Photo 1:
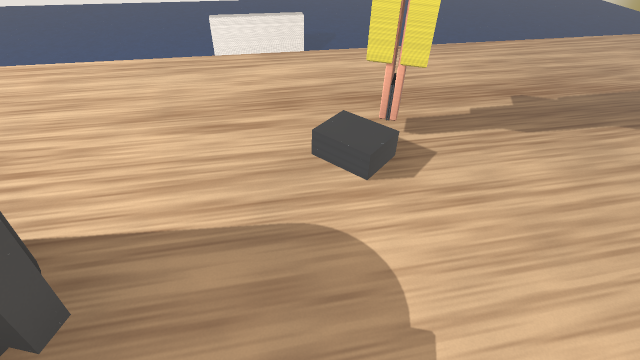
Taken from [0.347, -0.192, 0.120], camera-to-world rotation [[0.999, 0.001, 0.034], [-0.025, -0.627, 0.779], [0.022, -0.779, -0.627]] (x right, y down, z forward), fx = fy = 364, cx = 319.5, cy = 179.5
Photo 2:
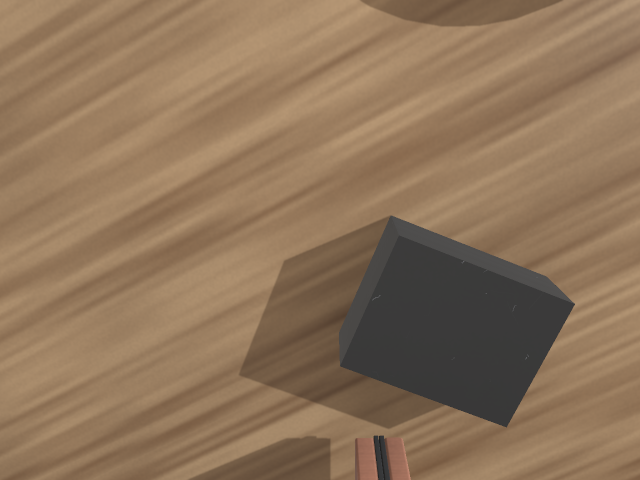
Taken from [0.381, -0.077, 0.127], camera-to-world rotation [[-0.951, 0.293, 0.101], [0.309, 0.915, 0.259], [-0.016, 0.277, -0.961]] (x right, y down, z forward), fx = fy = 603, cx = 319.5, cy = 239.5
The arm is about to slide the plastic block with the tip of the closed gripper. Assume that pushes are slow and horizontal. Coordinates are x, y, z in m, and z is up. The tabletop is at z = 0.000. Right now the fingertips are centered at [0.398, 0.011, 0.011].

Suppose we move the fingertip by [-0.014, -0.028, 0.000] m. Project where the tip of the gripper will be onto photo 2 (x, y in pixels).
[401, 346]

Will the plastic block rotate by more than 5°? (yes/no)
yes
